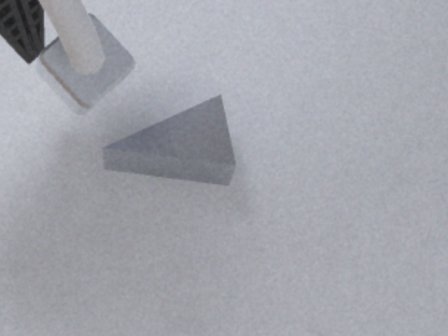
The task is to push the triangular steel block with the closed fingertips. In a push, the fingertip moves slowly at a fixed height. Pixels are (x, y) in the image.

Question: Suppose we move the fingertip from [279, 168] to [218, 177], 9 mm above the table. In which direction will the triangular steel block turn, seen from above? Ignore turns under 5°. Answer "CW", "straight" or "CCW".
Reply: CW
